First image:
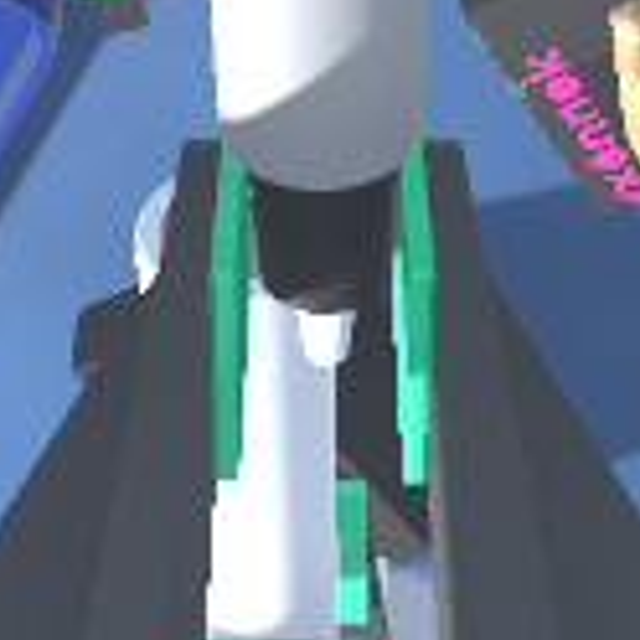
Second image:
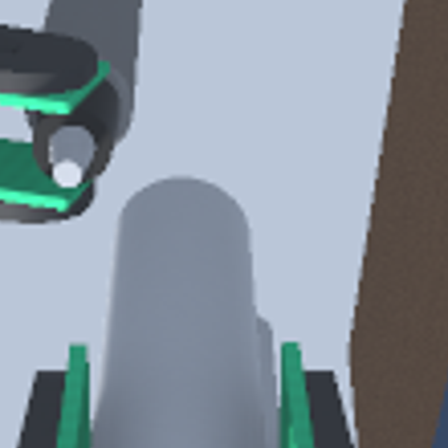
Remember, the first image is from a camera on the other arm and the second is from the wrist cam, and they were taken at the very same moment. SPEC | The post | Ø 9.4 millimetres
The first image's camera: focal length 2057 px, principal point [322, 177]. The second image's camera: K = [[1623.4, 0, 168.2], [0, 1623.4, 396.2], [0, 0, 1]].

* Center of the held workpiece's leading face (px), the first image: [233, 226]
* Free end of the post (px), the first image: [326, 349]
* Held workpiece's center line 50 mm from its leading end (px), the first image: [258, 631]
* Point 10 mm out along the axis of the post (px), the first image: [328, 443]
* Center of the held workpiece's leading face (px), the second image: [182, 240]
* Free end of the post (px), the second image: [67, 174]
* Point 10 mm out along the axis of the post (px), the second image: [61, 213]
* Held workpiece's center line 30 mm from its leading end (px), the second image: [179, 380]
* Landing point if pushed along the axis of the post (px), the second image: [182, 239]
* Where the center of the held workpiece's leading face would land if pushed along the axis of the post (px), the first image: [233, 224]

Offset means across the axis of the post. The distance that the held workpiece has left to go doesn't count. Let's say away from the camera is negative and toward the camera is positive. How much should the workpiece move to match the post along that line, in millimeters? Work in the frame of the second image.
+6.0 mm

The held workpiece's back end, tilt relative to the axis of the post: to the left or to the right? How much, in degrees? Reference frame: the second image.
0°

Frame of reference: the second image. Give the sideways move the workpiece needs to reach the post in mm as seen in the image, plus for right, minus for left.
-12.1 mm

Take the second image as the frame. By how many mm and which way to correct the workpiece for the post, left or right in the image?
12.1 mm left

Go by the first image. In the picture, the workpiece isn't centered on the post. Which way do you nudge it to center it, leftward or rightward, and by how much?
Rightward, 6.0 mm
